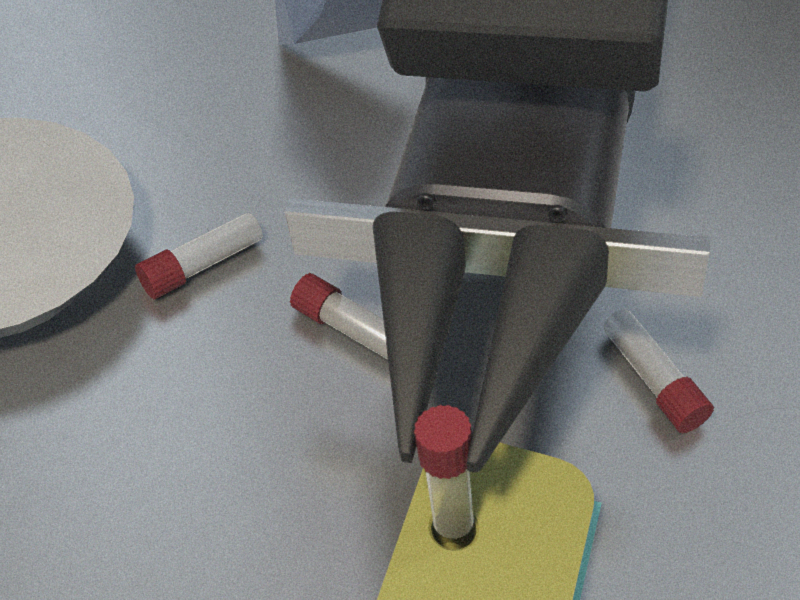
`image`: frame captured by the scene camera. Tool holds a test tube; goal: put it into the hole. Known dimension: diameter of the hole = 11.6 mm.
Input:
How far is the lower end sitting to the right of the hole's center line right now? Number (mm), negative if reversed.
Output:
-0.3

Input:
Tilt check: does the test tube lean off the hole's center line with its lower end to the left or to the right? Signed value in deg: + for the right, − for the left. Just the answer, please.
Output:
7

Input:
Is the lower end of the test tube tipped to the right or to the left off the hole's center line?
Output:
right

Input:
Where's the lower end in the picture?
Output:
(453, 522)

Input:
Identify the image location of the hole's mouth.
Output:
(453, 527)

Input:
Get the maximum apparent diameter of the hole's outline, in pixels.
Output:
45

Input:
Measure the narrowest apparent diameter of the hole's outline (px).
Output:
40

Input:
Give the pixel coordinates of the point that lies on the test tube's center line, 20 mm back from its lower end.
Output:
(448, 480)

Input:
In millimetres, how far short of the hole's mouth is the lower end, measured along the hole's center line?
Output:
1.9 mm

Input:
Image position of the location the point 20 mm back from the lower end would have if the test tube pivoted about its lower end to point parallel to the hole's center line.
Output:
(458, 480)

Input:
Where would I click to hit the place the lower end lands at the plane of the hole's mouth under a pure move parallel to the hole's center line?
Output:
(453, 526)

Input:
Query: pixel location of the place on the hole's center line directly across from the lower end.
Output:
(454, 524)
